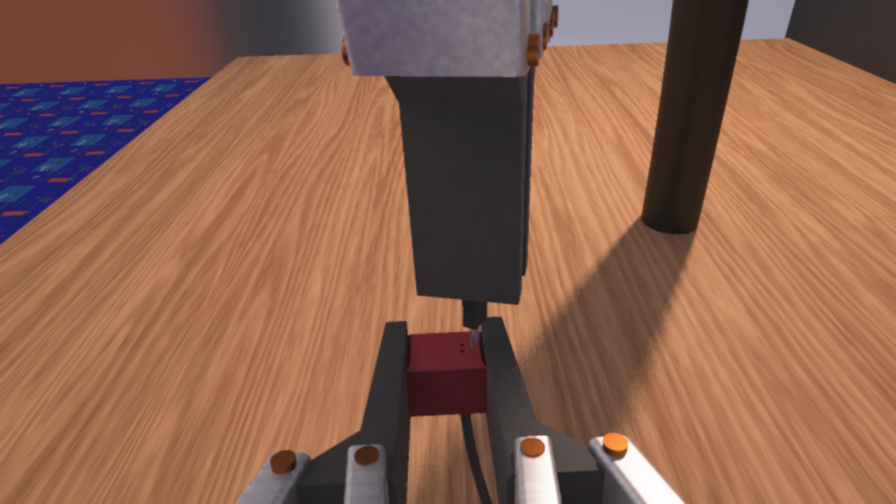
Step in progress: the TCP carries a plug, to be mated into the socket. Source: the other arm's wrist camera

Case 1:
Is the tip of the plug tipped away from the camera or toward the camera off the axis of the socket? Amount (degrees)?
0°
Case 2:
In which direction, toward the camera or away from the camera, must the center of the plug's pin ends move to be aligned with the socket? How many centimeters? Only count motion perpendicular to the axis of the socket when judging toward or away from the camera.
Away, 0.27 cm
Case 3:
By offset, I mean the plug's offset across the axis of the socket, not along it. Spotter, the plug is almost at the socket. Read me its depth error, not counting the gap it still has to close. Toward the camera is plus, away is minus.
+2.7 mm
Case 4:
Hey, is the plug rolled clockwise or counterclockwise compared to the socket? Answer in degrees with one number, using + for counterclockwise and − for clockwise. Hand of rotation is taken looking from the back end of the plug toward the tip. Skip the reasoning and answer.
-32
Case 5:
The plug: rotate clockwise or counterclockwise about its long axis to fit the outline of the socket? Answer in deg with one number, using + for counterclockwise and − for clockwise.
32
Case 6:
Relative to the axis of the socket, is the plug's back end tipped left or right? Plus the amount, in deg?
Right, 1°
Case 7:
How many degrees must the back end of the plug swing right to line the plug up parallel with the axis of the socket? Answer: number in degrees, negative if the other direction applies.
-1
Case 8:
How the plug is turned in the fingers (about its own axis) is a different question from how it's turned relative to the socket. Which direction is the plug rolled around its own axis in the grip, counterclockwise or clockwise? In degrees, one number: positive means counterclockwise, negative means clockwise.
-17
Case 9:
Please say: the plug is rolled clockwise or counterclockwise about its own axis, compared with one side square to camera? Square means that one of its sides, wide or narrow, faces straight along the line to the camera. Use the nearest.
Clockwise
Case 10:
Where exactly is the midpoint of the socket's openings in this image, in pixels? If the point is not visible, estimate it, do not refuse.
[462, 347]
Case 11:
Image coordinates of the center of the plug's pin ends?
[475, 344]
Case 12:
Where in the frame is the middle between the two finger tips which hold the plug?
[474, 279]
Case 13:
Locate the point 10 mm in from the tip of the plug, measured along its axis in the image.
[475, 311]
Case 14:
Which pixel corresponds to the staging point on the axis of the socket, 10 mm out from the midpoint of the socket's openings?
[461, 314]
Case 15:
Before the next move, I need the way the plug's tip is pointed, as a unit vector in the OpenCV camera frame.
[0.02, 0.88, 0.47]
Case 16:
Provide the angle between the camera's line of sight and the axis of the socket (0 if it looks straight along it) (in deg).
52°
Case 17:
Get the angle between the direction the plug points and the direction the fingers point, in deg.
1°
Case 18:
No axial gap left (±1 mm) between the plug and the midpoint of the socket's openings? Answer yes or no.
No
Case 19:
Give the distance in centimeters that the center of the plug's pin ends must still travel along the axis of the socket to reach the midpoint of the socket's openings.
0.28 cm
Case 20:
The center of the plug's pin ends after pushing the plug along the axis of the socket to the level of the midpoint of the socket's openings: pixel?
[475, 353]
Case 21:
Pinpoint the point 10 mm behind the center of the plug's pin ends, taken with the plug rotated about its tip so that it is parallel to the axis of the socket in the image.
[474, 311]
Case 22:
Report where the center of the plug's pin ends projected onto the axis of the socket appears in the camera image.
[462, 338]
